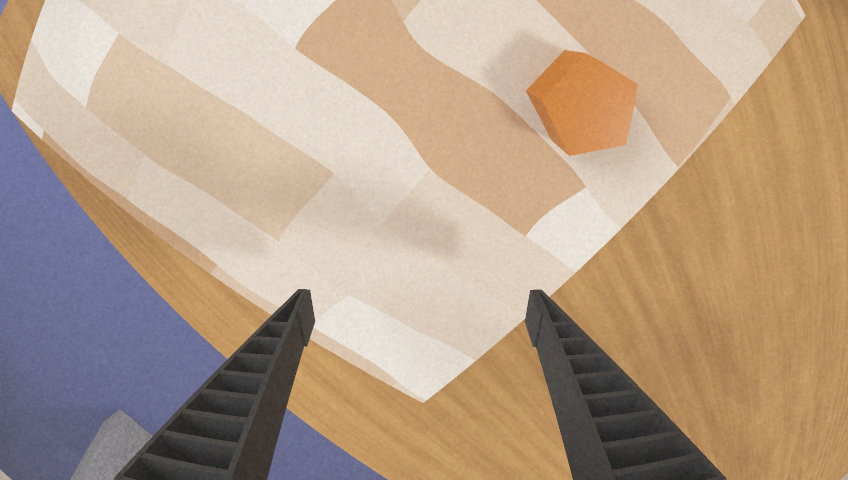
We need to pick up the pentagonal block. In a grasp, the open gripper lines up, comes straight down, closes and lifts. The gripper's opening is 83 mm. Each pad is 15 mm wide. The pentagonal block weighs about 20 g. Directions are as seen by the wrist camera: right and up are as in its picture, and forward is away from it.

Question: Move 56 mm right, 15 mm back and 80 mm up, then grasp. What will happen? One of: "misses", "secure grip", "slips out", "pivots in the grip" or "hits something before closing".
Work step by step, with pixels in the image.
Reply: Open fingertips: (460, 87) and (664, 104)
Their height above the table: 15 mm
Way in: clear.
The fingers overlap it by 9 mm from their tips.
Width at the pads: 35 mm
Once gripped, the pads press on it head-on.
Weight: about 20 g
Center of mass: (582, 102), 3 mm horizontally from the middle of where it's gripped
The pads can hold that.
Answer: secure grip
